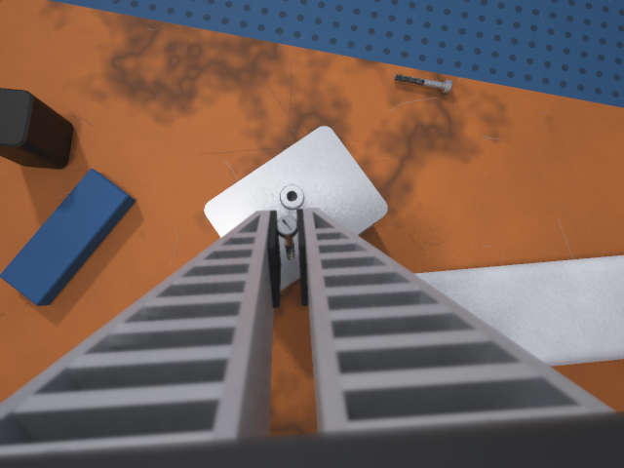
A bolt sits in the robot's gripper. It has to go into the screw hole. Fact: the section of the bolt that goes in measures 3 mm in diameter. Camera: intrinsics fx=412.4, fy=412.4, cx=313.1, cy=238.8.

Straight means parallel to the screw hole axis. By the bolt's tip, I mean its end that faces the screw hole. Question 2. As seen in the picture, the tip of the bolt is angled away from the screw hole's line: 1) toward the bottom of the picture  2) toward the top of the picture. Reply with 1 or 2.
1
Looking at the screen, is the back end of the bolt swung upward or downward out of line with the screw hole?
upward
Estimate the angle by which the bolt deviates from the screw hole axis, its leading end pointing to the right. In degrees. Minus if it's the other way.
1
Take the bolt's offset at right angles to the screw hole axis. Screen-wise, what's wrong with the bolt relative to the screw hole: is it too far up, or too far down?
It's too far down on the screen.
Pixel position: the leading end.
(290, 256)
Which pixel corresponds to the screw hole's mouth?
(291, 196)
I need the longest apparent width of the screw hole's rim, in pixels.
11 px
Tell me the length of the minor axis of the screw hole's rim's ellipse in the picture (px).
11 px
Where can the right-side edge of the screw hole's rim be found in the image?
(297, 196)
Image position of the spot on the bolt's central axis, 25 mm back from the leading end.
(287, 226)
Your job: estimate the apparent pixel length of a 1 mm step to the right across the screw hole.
2.8
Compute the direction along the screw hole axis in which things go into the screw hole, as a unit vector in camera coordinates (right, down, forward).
[-0.04, 0.12, 0.99]
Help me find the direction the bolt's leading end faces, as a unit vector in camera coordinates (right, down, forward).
[-0.01, 0.36, 0.93]
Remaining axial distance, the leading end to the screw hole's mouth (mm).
Can't tell exactly from nearly end-on: about 0 to 13 mm. A side view would help.
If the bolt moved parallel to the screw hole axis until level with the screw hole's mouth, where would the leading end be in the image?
(291, 258)
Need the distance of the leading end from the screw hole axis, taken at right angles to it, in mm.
22.1 mm
